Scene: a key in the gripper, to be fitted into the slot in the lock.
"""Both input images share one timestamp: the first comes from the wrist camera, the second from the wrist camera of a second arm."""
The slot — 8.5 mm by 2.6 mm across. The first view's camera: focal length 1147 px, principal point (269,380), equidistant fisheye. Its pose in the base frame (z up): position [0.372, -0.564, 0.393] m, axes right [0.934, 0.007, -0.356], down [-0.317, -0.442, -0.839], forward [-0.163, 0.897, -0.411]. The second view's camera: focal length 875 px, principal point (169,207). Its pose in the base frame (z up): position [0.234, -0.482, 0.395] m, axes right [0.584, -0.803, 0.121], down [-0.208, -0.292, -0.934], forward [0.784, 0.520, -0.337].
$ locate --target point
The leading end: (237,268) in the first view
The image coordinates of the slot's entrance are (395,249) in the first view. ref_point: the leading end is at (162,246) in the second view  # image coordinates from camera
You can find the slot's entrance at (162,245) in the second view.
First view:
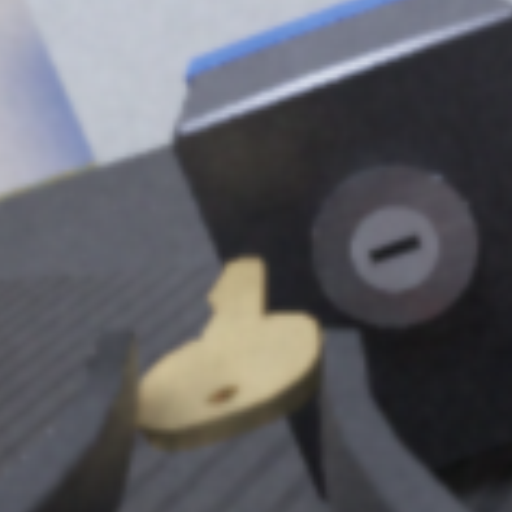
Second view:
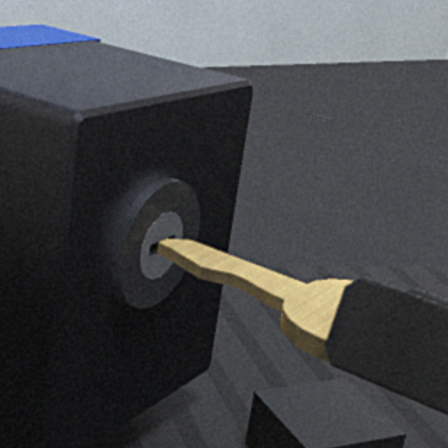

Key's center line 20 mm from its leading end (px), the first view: (233,323)
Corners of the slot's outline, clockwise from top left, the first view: (367,250), (417,233), (422,247), (372,265)
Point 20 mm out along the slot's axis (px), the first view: (409,296)
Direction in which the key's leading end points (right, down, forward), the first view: [0.00, -0.44, 0.90]
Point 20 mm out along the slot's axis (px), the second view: (248,279)
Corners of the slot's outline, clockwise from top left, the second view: (149,244), (175,234), (173,246), (148,257)
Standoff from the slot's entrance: 14.7 mm
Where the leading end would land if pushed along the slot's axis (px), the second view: (94,219)
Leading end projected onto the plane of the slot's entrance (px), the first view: (240,235)

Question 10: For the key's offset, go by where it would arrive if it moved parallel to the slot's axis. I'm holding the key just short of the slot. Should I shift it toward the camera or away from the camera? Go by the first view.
I should shift it away from the camera.

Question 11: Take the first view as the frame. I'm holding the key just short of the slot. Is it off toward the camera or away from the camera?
It's off toward the camera.

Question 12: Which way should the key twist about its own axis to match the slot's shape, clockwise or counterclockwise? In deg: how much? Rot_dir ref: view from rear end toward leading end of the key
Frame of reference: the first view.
0.0 degrees

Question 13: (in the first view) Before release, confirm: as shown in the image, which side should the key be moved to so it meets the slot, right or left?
Right

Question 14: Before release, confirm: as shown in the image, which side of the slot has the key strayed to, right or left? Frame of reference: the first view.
Left

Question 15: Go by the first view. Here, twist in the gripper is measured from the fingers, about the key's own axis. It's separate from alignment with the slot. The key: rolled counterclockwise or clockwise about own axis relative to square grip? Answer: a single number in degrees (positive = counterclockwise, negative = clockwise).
20.9

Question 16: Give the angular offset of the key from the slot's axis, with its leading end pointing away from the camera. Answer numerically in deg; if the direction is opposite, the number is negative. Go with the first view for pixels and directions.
0.0
